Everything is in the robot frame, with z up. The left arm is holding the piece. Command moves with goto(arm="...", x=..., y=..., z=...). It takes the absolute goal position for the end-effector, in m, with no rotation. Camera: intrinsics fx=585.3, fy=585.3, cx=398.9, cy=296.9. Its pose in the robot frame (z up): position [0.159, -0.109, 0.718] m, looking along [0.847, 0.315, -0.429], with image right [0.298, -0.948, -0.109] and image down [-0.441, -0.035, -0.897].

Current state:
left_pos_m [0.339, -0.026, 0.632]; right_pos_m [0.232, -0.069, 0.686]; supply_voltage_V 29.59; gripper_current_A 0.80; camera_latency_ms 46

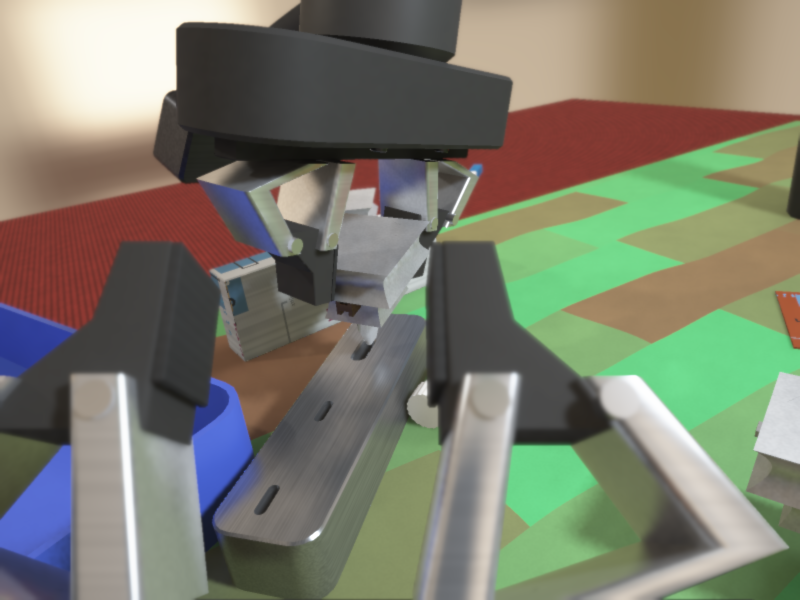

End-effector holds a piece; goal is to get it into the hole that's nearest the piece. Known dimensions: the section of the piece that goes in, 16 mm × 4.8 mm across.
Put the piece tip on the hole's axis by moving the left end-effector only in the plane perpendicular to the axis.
goto(arm="left", x=0.341, y=-0.021, z=0.632)
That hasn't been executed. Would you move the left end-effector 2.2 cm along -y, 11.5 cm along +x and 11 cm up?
goto(arm="left", x=0.454, y=-0.048, z=0.742)
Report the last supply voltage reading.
29.59 V
